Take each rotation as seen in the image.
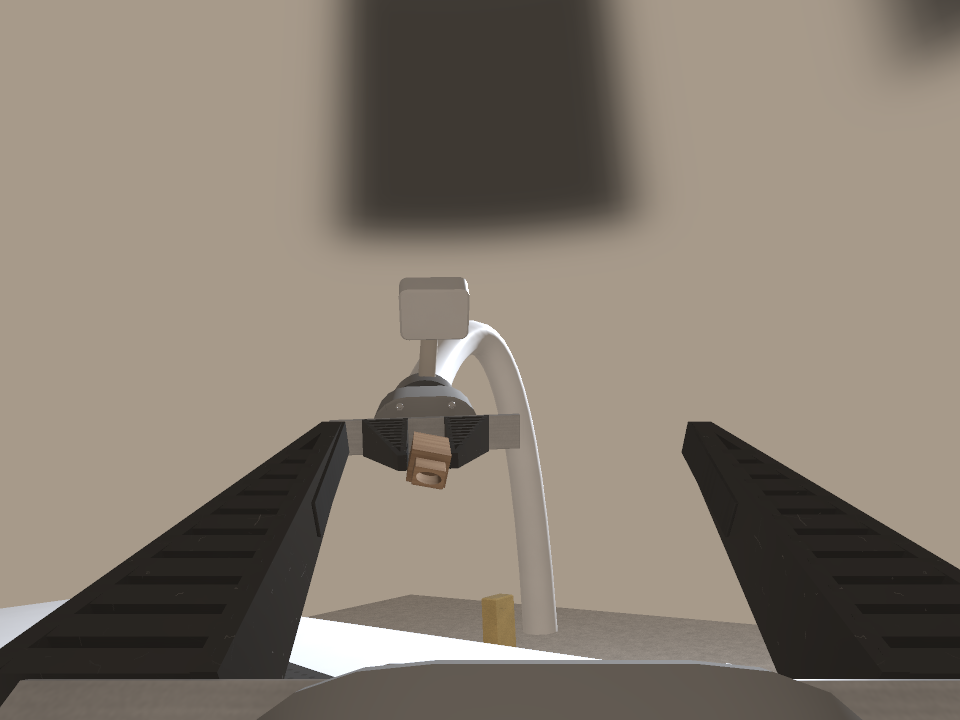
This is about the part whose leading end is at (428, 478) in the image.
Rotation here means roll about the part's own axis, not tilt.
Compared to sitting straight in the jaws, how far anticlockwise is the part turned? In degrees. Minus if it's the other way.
-13
